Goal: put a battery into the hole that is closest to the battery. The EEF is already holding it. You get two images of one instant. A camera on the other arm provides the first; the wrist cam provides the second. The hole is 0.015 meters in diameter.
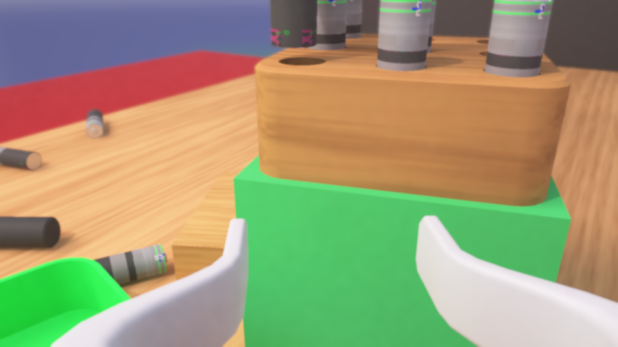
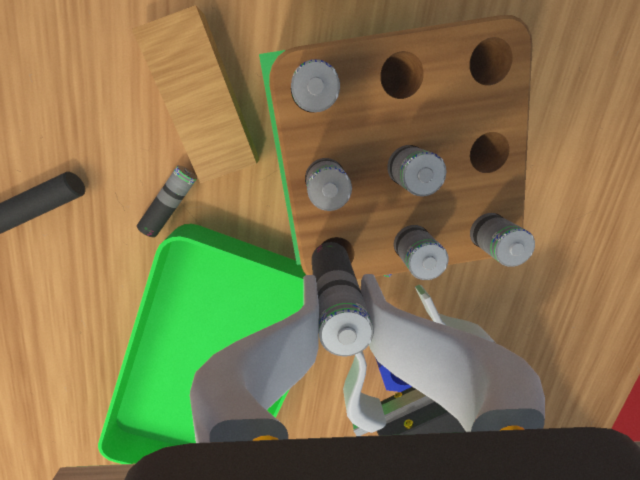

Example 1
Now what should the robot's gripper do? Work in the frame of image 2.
Shift the battery 3 mm right and 1 mm farther from the camera. Then guide it straight in.
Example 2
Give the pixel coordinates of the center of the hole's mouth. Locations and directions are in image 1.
x=302, y=61
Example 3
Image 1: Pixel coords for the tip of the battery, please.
x=294, y=45
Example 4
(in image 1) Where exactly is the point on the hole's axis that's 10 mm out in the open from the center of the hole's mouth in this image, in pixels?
x=302, y=28
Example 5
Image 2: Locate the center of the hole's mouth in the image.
x=335, y=254
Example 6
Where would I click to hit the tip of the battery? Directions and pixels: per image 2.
x=329, y=259
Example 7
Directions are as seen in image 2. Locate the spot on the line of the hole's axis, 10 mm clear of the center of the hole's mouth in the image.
x=338, y=264
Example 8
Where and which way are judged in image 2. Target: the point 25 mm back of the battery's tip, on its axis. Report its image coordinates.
x=336, y=289
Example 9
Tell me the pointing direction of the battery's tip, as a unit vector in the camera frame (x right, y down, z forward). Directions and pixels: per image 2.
[-0.06, -0.34, 0.94]
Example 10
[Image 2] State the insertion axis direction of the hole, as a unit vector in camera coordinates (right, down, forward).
[-0.06, -0.34, 0.94]
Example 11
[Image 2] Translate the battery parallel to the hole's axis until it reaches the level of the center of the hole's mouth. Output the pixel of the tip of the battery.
x=328, y=254
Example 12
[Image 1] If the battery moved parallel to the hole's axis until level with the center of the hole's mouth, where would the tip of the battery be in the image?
x=294, y=60
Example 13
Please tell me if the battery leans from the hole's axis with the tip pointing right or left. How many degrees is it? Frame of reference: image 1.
0°
